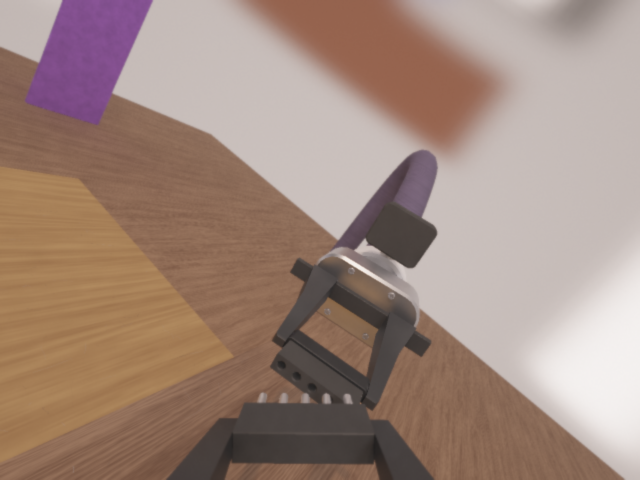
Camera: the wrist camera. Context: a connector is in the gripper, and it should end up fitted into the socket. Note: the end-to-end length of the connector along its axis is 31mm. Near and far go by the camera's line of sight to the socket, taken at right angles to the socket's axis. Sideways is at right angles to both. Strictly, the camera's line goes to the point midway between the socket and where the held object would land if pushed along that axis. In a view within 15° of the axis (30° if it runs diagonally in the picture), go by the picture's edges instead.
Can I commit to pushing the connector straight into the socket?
No. Swing the connector's tail end 14 degrees left and 15 degrees farther from the camera, pivoting on its leading end. Twist it 28 degrees clockwise, as seen from its tail end. Move the connector 4 mm farther from the camera. Then slide it straight in.
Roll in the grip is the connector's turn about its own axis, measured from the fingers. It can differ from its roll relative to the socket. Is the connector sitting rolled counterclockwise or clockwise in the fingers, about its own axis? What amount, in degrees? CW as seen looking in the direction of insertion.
0 degrees
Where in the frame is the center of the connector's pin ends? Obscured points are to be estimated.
(305, 397)
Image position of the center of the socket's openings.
(311, 388)
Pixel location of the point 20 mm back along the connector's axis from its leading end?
(304, 427)
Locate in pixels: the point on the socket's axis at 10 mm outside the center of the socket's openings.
(303, 402)
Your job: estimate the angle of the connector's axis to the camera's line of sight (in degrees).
26
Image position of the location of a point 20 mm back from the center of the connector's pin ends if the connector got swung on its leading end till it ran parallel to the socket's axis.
(283, 432)
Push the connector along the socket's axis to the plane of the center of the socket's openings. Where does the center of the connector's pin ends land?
(315, 380)
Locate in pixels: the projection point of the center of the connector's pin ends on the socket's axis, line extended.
(301, 405)
